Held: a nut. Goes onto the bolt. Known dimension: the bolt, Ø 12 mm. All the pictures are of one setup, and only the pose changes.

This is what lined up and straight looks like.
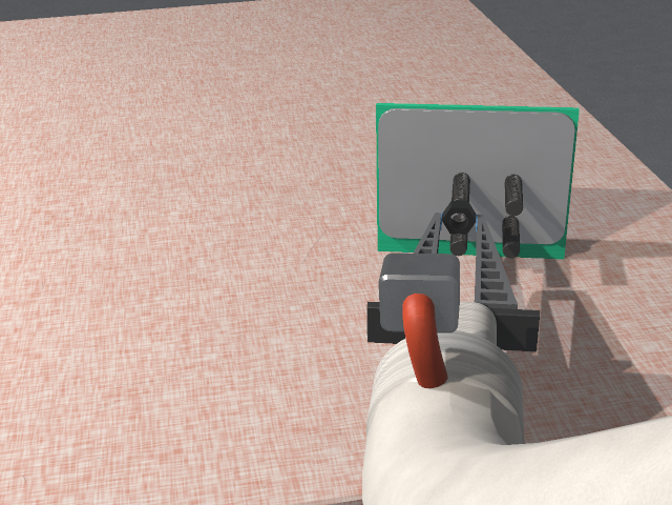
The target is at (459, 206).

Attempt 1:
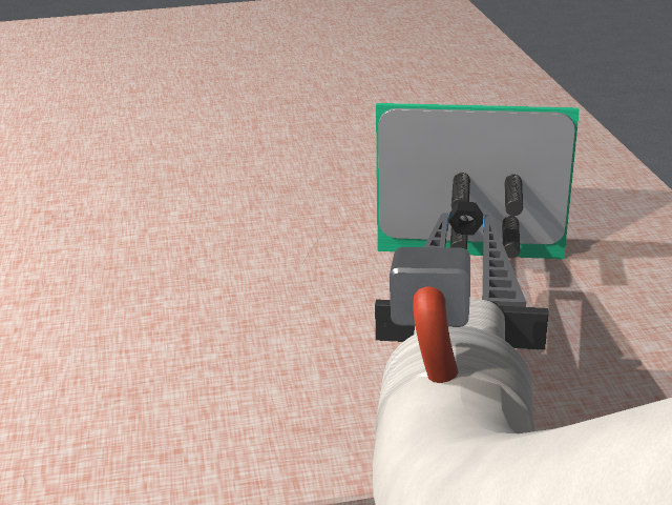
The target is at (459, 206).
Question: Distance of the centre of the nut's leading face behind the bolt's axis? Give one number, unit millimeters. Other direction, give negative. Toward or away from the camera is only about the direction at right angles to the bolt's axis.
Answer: -0.3
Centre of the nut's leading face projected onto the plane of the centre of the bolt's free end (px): (467, 206)

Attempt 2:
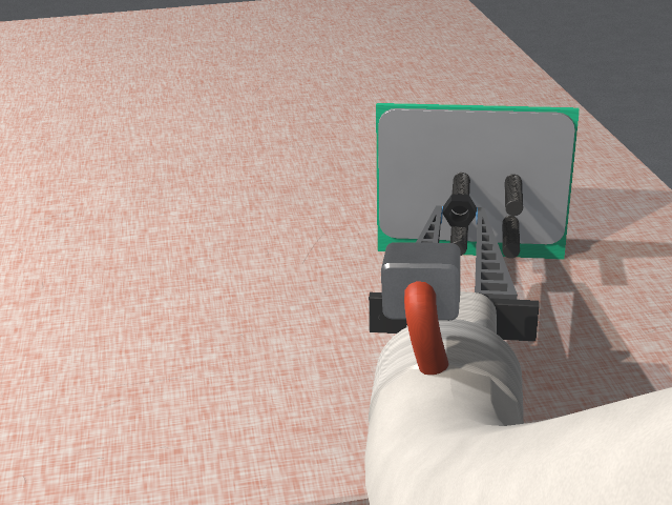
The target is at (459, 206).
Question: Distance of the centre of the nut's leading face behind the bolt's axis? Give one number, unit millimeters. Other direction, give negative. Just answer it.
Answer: 0.0
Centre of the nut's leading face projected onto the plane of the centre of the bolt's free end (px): (459, 206)

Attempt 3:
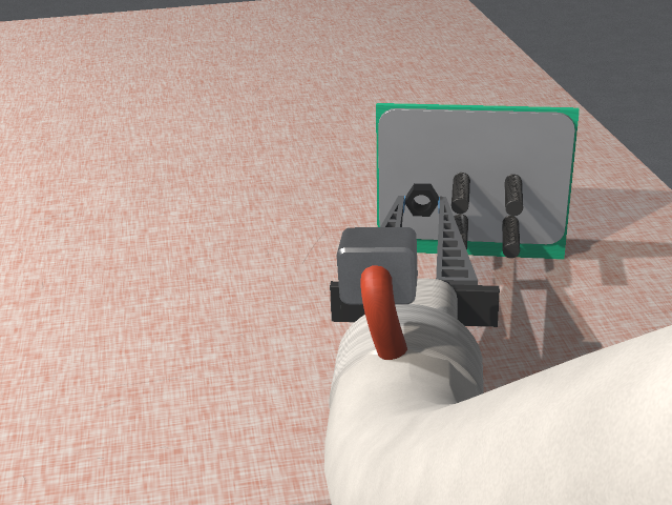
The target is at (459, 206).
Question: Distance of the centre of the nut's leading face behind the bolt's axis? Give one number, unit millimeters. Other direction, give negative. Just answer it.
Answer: -4.9
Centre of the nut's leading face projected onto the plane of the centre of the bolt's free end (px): (422, 196)

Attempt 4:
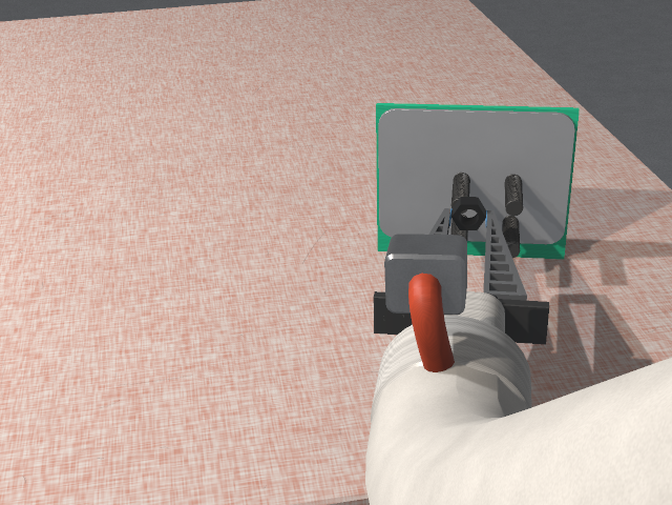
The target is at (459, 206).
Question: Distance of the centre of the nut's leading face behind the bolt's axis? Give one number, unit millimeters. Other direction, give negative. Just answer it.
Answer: -5.7
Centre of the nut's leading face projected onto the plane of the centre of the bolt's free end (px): (469, 199)
